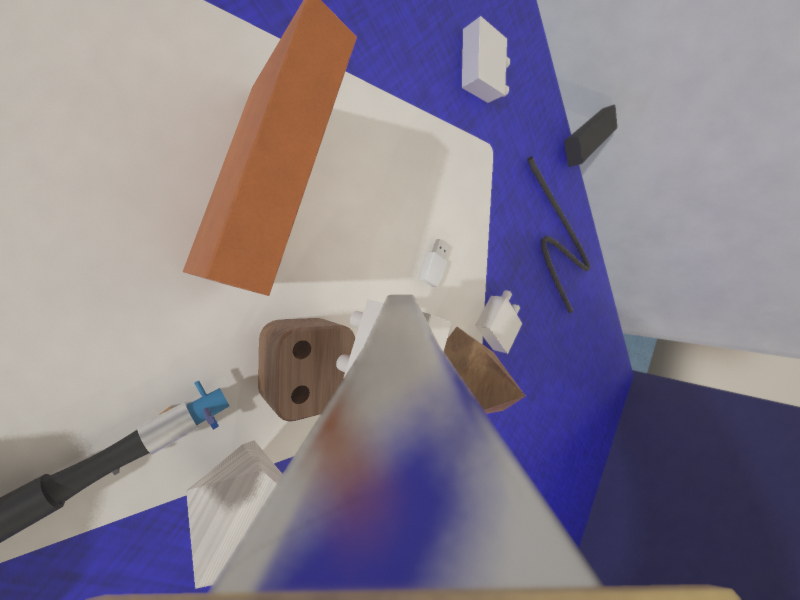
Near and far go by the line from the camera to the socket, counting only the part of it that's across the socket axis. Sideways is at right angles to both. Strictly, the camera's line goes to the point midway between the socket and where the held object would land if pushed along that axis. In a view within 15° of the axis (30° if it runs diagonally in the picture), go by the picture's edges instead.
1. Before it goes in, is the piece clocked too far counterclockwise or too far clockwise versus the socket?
clockwise
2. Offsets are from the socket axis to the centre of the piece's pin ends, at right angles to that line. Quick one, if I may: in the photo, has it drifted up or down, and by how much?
Up, 23.2 mm
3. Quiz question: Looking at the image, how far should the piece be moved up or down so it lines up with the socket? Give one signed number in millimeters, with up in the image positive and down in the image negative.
-23.2 mm
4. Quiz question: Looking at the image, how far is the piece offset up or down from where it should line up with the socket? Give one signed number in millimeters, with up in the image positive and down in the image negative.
+23.2 mm
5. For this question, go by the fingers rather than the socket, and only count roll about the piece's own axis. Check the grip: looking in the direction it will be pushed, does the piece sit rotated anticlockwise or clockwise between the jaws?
It sits rotated clockwise between the jaws.
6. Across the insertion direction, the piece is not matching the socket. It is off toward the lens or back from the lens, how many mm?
Back from the lens, 8.4 mm.
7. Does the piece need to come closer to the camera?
Yes.
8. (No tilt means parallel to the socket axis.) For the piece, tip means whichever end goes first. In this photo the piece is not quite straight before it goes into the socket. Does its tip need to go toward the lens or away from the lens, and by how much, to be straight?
Away from the lens, 9°
